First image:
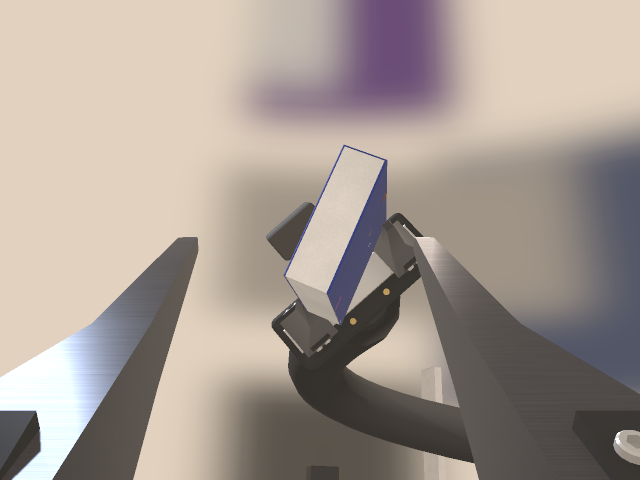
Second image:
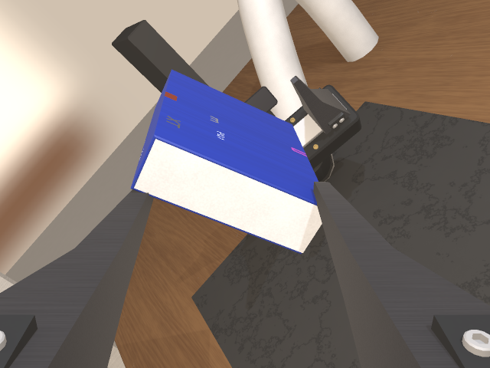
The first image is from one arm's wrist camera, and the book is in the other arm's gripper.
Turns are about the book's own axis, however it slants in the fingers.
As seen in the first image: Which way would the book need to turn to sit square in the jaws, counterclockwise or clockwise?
Clockwise
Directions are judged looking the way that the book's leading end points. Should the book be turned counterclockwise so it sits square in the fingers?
Yes
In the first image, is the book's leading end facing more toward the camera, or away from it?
Toward
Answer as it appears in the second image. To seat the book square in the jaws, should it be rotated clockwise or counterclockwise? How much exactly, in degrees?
Counterclockwise, 26°
